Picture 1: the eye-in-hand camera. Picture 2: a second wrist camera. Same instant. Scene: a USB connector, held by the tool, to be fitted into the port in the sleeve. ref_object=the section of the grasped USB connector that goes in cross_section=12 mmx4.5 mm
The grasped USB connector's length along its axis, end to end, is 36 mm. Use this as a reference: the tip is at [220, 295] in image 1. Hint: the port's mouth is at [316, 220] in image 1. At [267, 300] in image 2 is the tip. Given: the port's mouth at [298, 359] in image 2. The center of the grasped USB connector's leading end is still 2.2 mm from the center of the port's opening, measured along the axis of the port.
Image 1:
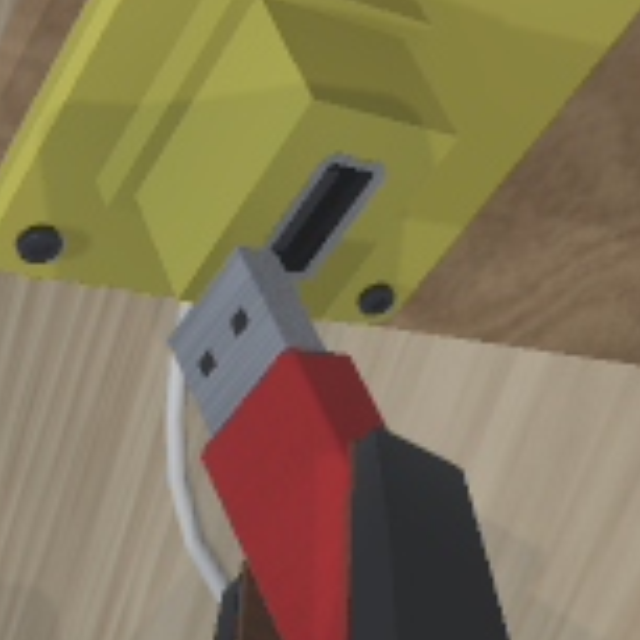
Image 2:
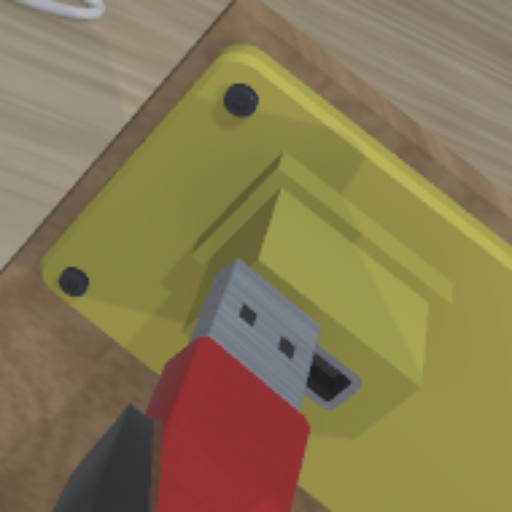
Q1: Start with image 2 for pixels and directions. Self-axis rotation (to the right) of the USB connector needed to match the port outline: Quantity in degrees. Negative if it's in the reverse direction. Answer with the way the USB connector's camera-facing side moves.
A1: -2
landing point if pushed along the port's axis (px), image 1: [212, 277]
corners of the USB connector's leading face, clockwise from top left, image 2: [214, 275], [238, 255], [321, 325], [296, 344]
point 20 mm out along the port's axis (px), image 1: [402, 398]
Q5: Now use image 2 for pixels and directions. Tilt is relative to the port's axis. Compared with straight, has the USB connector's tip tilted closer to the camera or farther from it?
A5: Closer to the camera.
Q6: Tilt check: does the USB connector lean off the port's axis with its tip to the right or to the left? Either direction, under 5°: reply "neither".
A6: neither
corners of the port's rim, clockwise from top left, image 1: [331, 162], [376, 172], [302, 273], [257, 265]
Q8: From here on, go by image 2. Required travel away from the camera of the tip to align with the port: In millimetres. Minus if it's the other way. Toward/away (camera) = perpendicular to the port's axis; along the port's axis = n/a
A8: 9.0
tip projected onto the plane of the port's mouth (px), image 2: [272, 286]
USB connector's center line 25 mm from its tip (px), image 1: [333, 530]
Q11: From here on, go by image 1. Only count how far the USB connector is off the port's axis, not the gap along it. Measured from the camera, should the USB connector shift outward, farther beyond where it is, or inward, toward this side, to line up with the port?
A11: Inward
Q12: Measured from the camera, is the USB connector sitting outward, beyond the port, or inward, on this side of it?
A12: Outward
